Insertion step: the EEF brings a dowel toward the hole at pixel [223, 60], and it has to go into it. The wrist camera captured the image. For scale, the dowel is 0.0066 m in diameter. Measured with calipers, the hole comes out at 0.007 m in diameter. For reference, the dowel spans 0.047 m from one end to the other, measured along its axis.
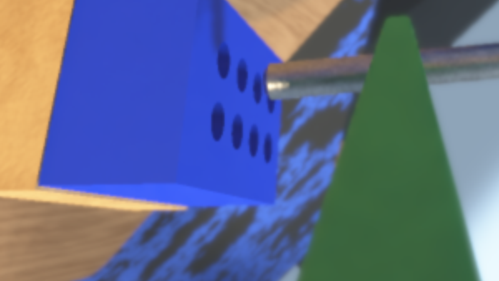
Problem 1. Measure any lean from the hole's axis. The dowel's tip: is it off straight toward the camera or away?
Toward, by 3.3°.
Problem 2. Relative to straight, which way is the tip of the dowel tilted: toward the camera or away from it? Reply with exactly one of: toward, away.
toward
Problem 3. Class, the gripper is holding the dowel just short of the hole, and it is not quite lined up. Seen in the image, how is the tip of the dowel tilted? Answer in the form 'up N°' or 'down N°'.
down 3.5°
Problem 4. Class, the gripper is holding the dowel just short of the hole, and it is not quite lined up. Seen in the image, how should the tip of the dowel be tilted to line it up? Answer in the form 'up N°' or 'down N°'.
up 3.5°
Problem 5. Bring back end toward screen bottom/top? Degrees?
Toward screen bottom, 3.5°
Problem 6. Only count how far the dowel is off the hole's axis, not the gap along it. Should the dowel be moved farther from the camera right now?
Yes
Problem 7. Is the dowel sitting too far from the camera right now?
No
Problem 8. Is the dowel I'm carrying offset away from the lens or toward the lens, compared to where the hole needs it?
It's offset toward the lens.
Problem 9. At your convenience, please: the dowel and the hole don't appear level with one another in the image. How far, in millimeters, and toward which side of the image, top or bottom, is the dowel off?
Toward the bottom, 4.2 mm
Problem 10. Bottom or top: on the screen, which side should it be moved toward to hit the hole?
top
